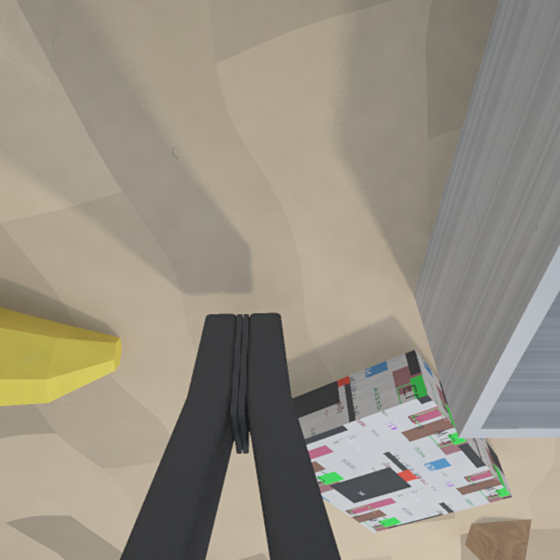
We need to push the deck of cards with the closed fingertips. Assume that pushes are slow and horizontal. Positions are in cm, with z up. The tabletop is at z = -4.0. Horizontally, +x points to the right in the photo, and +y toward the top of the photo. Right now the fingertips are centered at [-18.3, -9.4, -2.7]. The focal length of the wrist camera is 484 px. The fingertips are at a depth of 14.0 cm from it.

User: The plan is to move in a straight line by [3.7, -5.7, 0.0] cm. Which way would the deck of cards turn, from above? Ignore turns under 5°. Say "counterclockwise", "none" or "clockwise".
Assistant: none

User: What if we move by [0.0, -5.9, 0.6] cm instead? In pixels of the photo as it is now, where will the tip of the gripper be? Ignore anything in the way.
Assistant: [251, 456]

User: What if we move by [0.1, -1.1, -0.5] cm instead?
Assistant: [249, 348]

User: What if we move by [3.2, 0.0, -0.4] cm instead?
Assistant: [354, 322]

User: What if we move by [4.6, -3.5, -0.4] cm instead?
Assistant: [382, 390]

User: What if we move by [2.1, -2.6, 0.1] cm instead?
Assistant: [314, 388]
